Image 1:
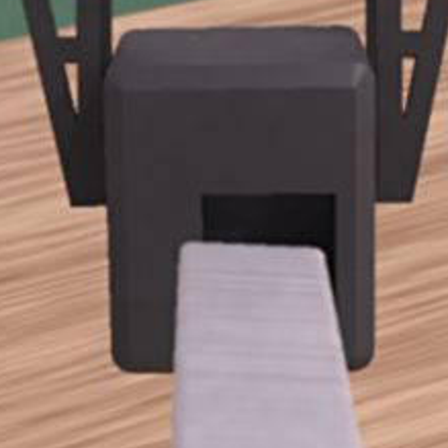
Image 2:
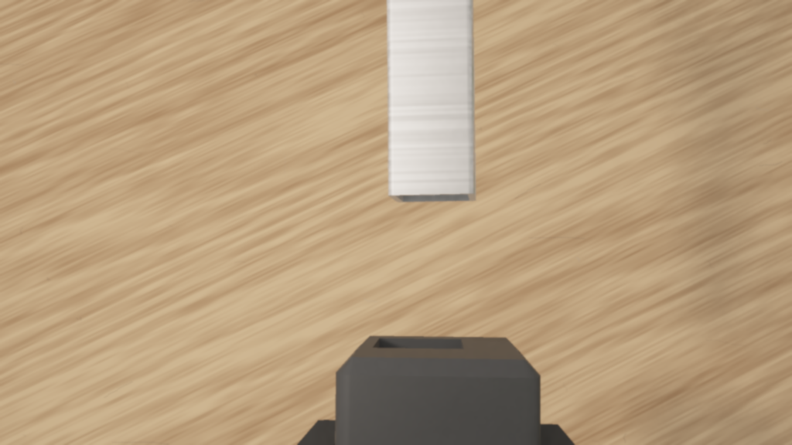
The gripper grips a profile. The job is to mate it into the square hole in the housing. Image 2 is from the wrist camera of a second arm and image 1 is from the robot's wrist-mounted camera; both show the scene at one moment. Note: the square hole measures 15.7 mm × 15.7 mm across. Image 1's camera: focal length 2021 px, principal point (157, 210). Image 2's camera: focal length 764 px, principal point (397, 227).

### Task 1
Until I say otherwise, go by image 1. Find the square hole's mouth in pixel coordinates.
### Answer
(269, 258)
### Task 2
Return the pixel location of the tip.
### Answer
(248, 314)
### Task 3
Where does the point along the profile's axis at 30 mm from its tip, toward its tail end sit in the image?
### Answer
(255, 416)
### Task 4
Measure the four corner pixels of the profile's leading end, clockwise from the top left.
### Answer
(180, 242), (324, 248), (315, 385), (174, 378)
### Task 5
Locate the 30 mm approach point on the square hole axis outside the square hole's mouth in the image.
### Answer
(273, 337)
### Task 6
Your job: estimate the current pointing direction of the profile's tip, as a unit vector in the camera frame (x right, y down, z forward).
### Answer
[0.02, -0.26, 0.97]
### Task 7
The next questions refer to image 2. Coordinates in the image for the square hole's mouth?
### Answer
(419, 343)
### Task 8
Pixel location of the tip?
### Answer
(433, 198)
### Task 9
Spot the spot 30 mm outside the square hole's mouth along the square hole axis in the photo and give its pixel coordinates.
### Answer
(420, 178)
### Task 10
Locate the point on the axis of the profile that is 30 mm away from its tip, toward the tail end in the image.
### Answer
(432, 35)
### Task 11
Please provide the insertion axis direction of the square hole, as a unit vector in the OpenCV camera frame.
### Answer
[-0.01, 1.00, -0.04]
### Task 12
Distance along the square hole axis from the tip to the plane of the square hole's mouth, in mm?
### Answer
26.4 mm
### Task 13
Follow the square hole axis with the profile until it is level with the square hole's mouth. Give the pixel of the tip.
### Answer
(433, 344)
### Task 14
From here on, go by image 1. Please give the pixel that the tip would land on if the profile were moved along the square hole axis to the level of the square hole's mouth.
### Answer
(247, 248)
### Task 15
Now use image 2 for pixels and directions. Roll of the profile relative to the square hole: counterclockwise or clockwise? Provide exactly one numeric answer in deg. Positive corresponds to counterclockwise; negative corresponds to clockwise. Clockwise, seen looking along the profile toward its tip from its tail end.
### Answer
-4
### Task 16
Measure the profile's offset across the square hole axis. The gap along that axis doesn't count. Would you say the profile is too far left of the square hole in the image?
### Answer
No
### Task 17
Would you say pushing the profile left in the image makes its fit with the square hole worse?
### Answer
No
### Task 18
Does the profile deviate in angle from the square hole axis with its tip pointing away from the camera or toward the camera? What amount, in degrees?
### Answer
toward, 1 degree
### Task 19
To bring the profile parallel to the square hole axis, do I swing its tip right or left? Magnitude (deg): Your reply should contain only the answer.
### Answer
left, 1 degree
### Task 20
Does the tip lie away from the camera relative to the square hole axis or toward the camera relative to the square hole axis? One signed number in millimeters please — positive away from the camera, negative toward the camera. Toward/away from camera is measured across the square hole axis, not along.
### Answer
-1.4
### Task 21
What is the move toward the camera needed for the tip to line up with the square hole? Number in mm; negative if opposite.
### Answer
-1.4
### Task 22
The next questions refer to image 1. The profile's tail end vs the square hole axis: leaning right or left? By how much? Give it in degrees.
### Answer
right, 1 degree
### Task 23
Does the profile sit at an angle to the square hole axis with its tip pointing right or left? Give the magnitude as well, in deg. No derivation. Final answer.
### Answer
left, 1 degree
